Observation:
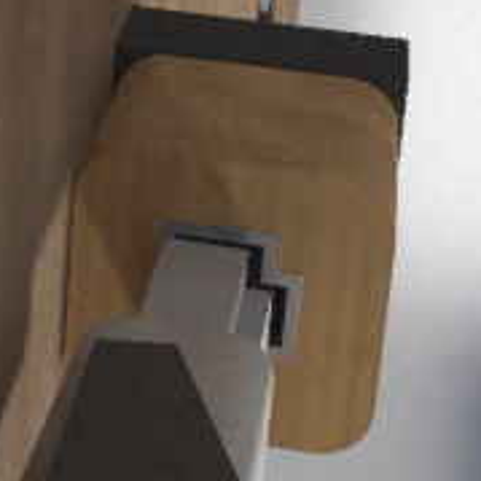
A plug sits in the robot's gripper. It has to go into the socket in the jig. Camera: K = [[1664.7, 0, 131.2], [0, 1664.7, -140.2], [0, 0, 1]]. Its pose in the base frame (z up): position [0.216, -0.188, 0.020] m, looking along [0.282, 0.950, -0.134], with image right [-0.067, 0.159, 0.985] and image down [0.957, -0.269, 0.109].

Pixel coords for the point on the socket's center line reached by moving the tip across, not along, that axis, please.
(213, 309)
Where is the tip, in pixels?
(202, 307)
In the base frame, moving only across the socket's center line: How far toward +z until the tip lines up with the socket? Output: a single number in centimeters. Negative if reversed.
0.1
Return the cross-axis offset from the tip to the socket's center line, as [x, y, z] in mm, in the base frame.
[0.0, 0.0, 0.9]
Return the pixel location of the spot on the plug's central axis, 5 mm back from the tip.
(192, 339)
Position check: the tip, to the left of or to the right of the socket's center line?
Left
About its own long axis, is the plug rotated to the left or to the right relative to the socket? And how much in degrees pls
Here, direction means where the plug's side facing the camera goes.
0 deg
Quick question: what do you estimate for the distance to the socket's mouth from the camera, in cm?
14.0 cm
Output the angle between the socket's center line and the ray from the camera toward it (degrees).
31 deg
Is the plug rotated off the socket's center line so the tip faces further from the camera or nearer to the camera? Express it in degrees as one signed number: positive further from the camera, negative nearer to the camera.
1
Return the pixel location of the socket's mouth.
(213, 306)
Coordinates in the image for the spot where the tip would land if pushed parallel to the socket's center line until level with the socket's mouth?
(202, 305)
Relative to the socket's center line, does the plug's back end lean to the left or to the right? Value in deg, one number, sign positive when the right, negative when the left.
-2
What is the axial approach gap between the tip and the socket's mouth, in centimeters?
0.0 cm
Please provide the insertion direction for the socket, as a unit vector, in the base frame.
[0.00, 1.00, 0.00]
